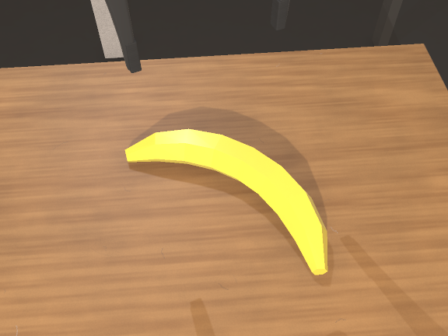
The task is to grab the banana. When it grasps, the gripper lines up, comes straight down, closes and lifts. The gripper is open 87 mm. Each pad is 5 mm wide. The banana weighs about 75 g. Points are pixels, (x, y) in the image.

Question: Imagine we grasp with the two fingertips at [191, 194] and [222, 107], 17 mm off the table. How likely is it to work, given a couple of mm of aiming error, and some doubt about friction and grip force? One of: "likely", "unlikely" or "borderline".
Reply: borderline
